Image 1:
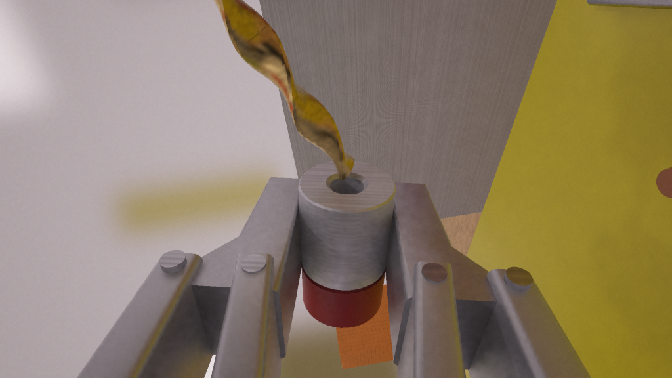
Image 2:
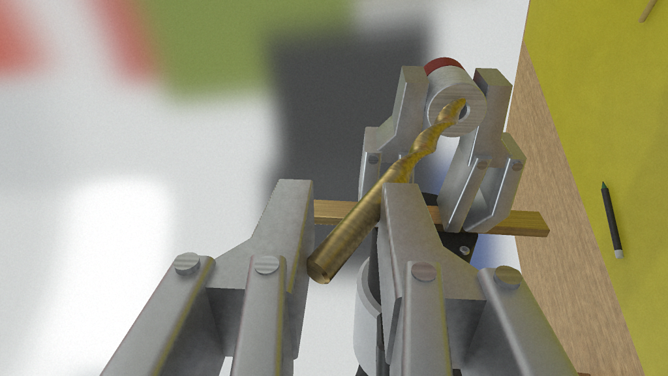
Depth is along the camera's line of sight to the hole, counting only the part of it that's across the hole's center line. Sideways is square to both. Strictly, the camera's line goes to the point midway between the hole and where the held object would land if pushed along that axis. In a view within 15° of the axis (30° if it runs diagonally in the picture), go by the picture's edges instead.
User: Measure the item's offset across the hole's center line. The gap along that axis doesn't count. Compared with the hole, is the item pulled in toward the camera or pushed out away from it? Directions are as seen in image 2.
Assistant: Pulled in

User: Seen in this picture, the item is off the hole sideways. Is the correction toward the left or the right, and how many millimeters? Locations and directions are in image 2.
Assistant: Toward the left, 2 mm

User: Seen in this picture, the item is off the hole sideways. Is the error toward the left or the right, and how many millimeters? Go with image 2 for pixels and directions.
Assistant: Toward the right, 2 mm

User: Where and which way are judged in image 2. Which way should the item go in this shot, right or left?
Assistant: It should go left.

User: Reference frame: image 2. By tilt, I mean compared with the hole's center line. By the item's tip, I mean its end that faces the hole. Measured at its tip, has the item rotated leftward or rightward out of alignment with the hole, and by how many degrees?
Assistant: Rightward, 30.9°

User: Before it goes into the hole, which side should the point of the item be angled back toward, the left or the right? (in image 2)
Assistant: It should be angled back toward the left.

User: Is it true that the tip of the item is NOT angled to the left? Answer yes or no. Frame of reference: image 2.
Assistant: yes
